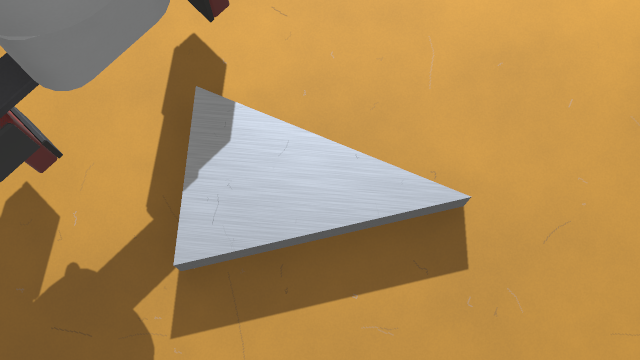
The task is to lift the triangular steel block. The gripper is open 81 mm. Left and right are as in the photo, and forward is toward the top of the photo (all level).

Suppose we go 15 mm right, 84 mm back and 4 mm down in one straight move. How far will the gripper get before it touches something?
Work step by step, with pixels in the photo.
Path of the gripper's tip: (121, 70) to (148, 274)
Height above the table: 15 mm to 12 mm
After 34 mm, a finger hits the triangular steel block at (221, 96).
Answer: About 34 mm
